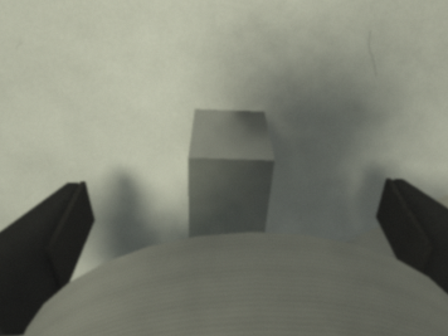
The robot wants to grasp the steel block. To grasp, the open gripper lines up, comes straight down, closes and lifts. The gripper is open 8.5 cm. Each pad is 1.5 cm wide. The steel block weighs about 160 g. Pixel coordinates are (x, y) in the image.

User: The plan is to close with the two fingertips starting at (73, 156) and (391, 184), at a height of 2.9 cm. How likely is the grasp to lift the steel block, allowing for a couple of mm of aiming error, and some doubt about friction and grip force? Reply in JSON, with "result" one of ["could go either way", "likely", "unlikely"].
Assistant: {"result": "could go either way"}
